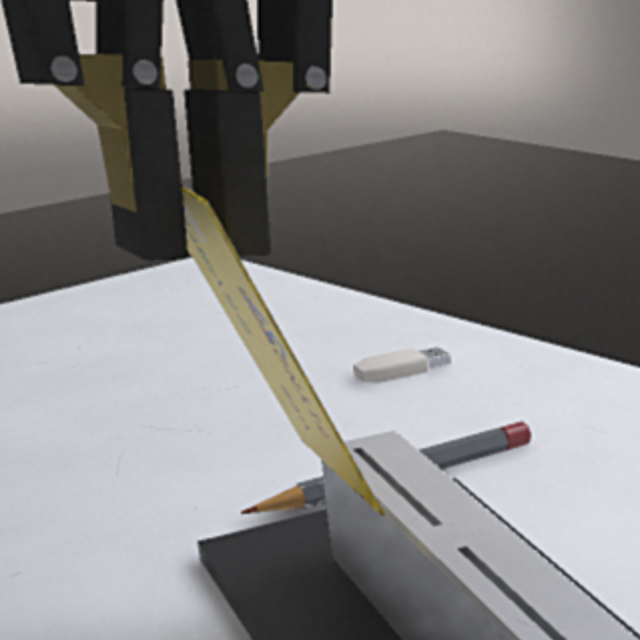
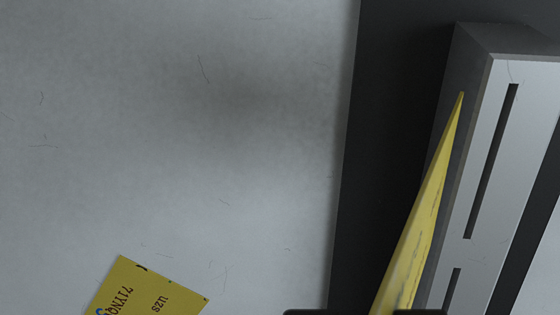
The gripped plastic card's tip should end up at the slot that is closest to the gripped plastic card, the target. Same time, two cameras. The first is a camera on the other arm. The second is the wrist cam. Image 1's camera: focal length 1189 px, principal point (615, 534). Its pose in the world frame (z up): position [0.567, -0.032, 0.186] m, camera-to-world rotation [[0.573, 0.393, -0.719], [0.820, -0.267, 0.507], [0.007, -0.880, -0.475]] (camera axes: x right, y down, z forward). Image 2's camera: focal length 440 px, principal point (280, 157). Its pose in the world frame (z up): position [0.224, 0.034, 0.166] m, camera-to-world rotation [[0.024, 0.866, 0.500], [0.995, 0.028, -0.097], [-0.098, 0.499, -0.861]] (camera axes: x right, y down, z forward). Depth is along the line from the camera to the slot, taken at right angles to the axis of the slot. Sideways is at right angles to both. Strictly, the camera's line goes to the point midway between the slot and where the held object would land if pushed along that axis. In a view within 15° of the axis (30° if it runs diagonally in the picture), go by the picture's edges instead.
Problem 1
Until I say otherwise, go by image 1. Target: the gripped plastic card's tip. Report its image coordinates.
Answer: (341, 475)
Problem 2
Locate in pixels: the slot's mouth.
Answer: (394, 484)
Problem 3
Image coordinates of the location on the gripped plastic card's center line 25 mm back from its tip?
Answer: (297, 400)
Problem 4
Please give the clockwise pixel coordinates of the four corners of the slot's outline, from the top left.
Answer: (352, 449), (360, 447), (443, 524), (433, 526)
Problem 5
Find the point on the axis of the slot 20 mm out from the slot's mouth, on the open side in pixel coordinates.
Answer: (388, 416)
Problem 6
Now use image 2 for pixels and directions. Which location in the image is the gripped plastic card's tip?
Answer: (444, 176)
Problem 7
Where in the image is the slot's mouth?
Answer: (487, 169)
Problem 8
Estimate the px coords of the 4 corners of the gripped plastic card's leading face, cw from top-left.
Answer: (459, 95), (463, 96), (431, 242), (428, 241)
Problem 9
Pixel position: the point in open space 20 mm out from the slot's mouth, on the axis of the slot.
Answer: (510, 208)
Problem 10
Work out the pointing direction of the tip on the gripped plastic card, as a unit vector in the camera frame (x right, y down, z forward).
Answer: [0.45, -0.45, 0.77]
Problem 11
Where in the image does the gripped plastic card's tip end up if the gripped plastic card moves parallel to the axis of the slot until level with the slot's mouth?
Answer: (439, 165)
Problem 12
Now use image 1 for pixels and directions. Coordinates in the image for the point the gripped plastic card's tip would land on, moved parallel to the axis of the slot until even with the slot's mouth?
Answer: (343, 496)
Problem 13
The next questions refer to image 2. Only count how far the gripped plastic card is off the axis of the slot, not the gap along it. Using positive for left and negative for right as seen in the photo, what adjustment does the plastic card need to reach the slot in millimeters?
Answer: -12.0 mm
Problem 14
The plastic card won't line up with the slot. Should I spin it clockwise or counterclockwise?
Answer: Spin it 1.6° clockwise.
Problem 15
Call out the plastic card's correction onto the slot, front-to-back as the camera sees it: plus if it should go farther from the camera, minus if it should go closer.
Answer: +8.1 mm
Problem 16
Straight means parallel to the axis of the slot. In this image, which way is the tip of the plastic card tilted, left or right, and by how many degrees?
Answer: Right, 18.0 degrees
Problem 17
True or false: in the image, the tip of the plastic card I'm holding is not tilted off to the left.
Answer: True
